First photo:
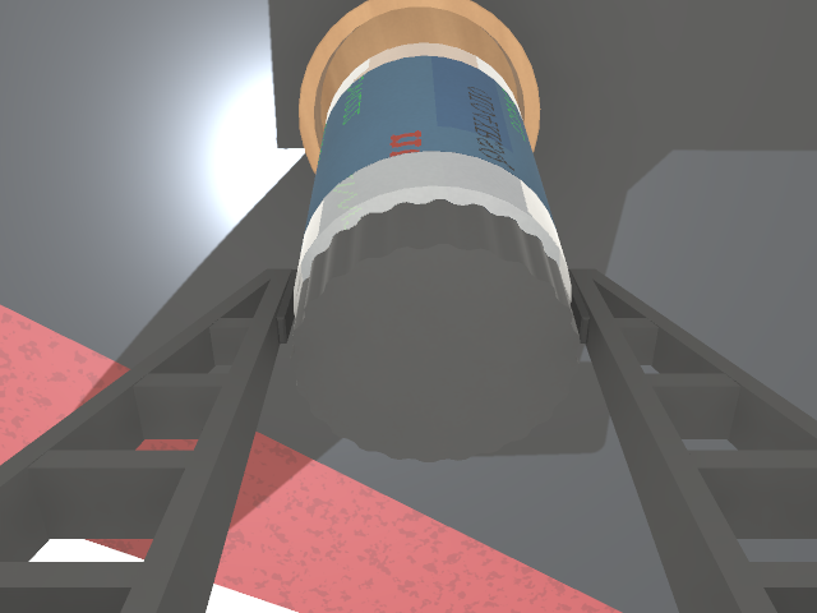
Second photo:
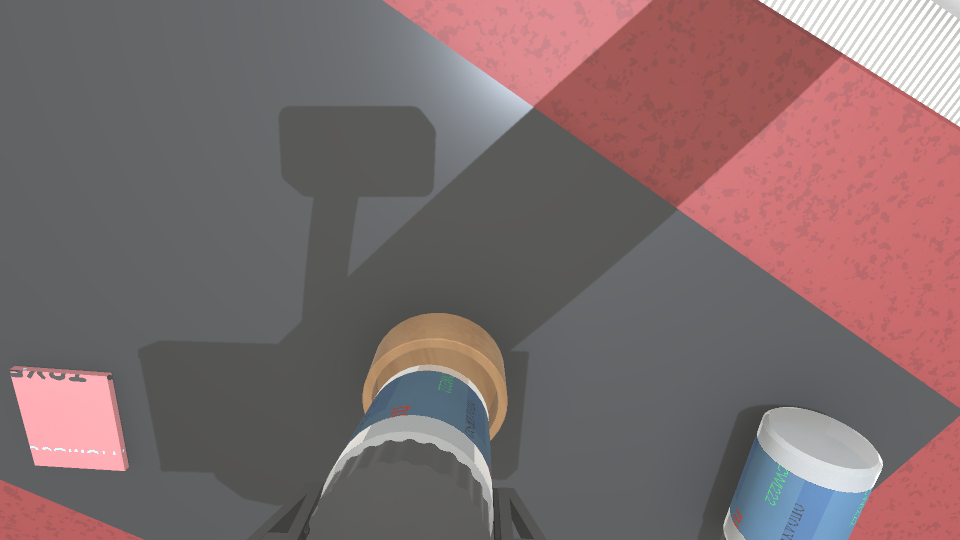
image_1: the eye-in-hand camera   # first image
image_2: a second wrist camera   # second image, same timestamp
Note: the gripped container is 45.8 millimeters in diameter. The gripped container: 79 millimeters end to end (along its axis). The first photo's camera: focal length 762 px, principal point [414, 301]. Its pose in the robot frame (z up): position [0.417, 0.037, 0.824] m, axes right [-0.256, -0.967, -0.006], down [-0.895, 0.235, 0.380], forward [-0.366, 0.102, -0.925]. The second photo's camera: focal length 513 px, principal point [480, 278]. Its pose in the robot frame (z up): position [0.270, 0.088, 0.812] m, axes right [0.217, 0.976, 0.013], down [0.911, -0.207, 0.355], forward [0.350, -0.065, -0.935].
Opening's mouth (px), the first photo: [419, 119]
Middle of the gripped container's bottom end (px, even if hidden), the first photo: [423, 138]
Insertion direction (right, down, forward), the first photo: [0.01, -0.38, 0.92]
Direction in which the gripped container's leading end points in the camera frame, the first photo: [-0.01, -0.60, 0.80]
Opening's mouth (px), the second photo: [435, 403]
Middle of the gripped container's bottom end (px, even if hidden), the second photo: [430, 420]
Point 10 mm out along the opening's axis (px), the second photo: [433, 418]
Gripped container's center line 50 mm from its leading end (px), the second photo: [413, 485]
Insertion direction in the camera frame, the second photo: [-0.01, -0.36, 0.93]
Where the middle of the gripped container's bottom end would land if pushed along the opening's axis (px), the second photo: [432, 399]
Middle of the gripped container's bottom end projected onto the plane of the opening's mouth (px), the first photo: [423, 127]
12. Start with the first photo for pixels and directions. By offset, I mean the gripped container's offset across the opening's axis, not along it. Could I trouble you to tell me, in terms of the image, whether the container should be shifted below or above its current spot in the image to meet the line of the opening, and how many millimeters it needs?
Above, 2.0 mm
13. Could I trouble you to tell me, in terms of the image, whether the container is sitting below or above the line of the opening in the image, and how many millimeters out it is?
Below, 2.0 mm
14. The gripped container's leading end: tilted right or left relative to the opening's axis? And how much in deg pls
Left, 1°
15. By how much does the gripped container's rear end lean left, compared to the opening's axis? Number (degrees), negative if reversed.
-1
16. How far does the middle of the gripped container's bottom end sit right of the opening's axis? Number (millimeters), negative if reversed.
1.0
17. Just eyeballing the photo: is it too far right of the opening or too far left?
It's too far right.
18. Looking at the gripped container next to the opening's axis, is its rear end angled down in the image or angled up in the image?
Down
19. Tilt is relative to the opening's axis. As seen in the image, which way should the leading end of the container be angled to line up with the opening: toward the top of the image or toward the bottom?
bottom
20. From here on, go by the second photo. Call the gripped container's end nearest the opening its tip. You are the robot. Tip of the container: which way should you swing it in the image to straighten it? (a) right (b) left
b
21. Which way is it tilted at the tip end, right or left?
right
